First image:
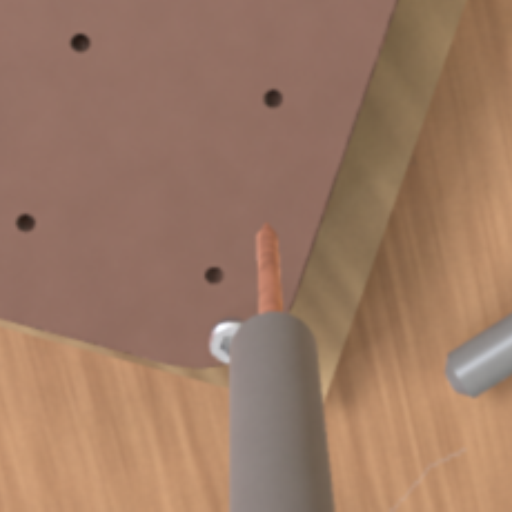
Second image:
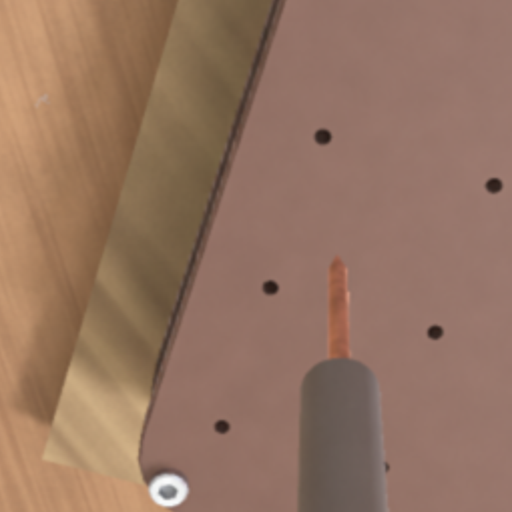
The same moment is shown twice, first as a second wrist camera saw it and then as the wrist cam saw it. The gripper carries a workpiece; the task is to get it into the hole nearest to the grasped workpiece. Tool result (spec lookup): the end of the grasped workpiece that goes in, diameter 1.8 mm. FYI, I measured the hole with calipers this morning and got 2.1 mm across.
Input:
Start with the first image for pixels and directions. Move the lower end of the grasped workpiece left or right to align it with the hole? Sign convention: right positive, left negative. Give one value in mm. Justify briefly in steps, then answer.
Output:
Tip at [266, 224], hole at [273, 98]
Gap along the axis ≈ 28.5 mm
Pushed straight in, it lands at [260, 106]
Its miss has a component of 13.4 px left
Scale that way ≈ 9.21 px/mm
Offset = 13.4 / 9.21 = 1.5 mm
Final answer: 1.5
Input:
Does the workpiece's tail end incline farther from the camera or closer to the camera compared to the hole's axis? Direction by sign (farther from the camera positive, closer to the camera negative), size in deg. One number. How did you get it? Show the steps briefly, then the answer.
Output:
If it were straight, the workpiece would be seen about 26° from end-on
It's seen about 26° from end-on
Its tail end leans 26 - 26 = 0°
Final answer: 0
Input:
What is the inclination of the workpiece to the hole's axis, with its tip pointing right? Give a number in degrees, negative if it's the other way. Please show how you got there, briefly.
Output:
Tip at [266, 224]
30 mm back along its center line: [277, 424]
If it were straight, that would be at [277, 424]
The difference has a component of 0.0 px left
At about 14.93 px/mm, that's 0.0 / 14.93 = 0.0 mm
Its tail end leans asin(0.0 / 30) = 0° that way
Final answer: 0
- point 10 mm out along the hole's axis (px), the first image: [275, 134]
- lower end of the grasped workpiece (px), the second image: [337, 256]
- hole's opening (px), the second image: [322, 136]
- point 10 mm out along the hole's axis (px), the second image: [322, 175]
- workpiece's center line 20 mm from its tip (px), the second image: [339, 384]
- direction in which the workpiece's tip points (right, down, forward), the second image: [-0.01, -0.31, 0.95]
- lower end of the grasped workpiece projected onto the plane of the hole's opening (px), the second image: [334, 130]
